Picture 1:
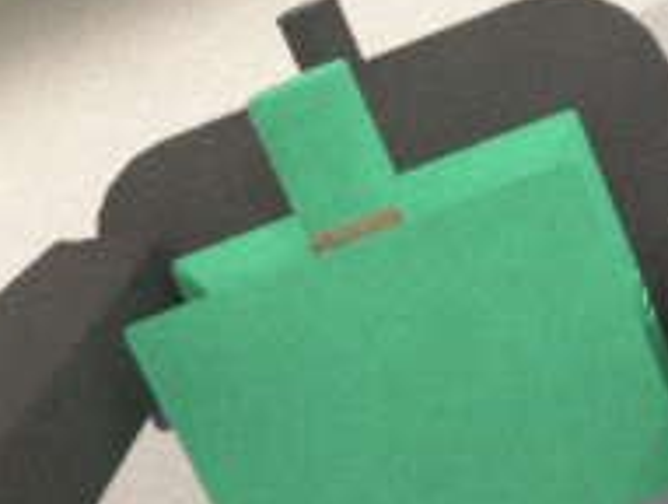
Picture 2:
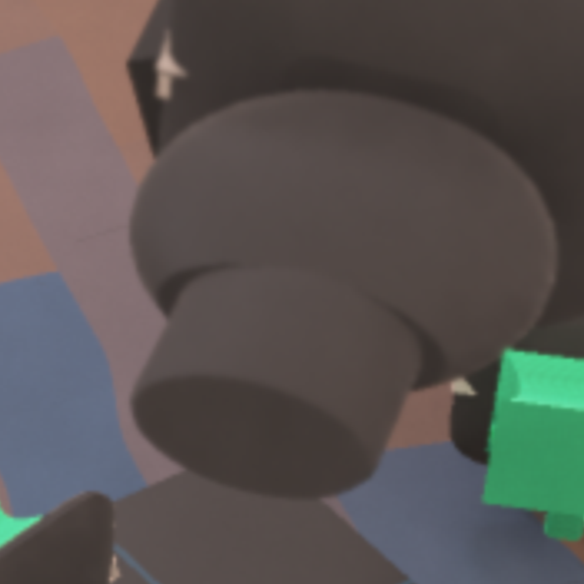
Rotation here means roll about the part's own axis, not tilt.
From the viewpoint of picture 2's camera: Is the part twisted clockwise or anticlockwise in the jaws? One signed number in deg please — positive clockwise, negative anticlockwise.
20
